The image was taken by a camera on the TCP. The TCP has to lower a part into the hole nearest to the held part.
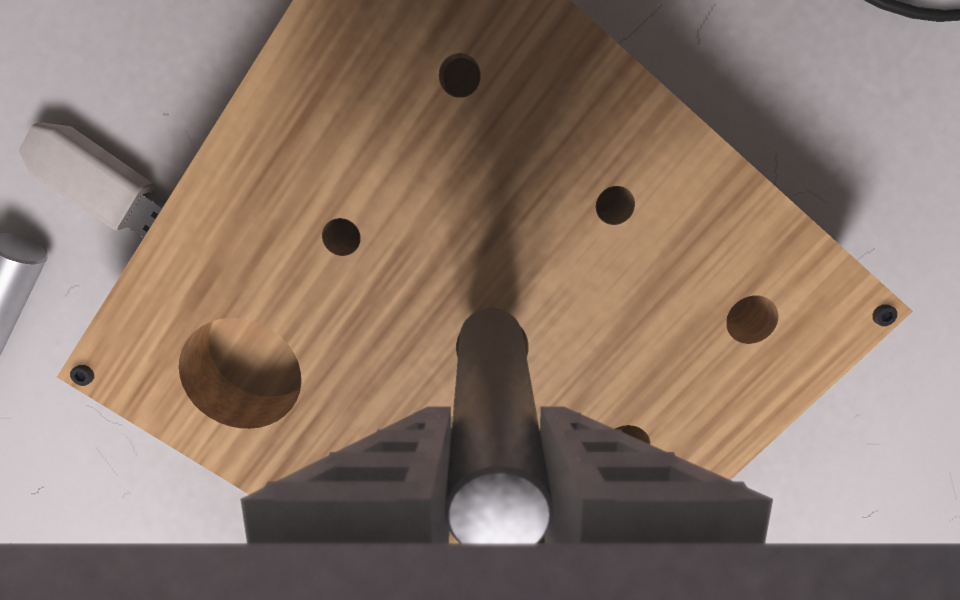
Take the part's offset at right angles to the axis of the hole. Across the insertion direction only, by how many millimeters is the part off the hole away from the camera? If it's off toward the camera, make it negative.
-7.1 mm
